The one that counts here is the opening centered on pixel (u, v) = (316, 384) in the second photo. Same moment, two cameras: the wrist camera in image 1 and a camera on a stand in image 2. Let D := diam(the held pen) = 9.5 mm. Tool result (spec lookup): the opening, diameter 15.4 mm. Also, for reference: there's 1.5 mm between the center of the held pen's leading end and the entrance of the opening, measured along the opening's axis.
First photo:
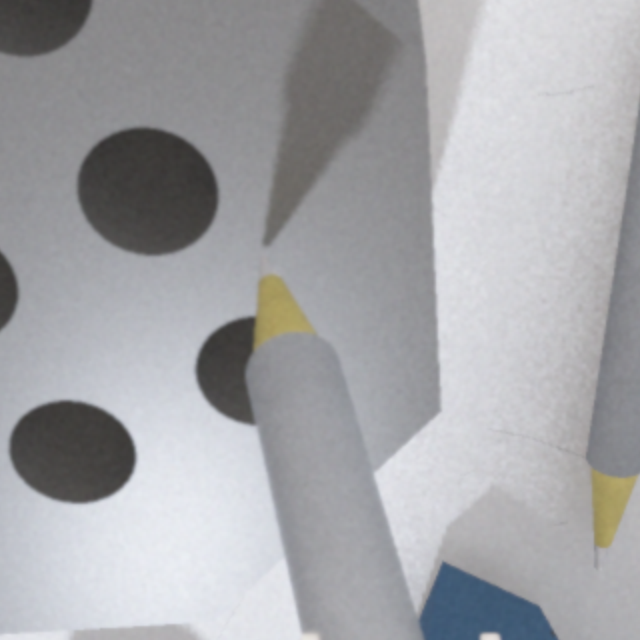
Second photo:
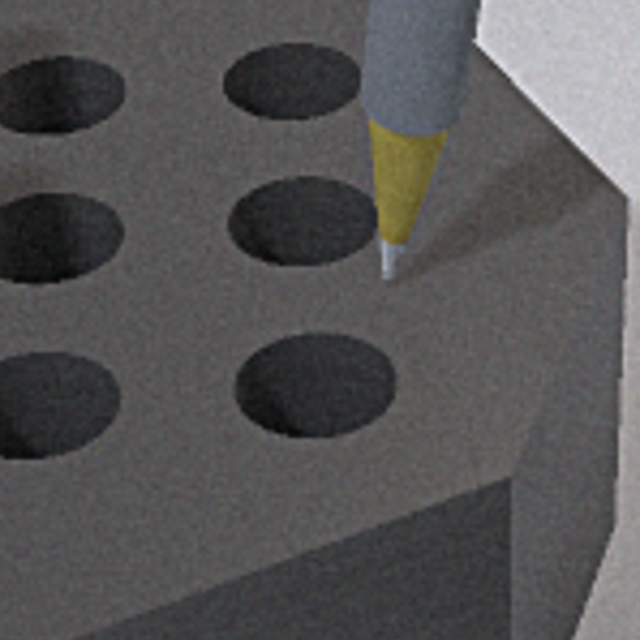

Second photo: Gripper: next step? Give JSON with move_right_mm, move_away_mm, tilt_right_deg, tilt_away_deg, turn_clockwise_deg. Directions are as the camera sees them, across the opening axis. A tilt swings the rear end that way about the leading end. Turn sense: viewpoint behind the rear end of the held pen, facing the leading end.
{"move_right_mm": -7.6, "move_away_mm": -13.8, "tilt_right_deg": -7, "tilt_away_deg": 7, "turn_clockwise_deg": 0}

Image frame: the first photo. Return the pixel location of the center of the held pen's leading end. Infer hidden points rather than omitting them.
(264, 259)

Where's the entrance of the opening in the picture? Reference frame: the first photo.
(260, 372)

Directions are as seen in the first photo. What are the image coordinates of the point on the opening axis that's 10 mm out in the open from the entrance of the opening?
(257, 419)

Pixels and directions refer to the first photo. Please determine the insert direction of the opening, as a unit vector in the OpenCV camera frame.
[-0.03, -0.58, 0.81]

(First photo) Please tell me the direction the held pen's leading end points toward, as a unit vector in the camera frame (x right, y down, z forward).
[-0.20, -0.61, 0.77]

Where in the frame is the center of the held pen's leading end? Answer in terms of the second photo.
(388, 276)

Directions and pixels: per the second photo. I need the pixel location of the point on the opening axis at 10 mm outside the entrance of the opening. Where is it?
(309, 300)

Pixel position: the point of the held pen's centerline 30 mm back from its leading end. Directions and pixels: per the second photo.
(421, 29)

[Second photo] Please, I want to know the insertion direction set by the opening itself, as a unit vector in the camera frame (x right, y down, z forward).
[0.00, 0.71, 0.70]

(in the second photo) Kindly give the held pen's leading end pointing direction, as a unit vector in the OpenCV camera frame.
[-0.14, 0.63, 0.76]

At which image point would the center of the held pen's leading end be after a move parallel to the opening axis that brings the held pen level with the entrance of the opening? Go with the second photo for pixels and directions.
(389, 288)

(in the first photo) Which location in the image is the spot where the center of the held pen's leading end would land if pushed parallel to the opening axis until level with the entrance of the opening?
(264, 253)

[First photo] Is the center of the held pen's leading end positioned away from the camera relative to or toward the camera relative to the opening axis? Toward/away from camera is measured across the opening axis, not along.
toward

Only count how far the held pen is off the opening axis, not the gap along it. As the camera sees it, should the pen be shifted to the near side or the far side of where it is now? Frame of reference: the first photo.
the far side
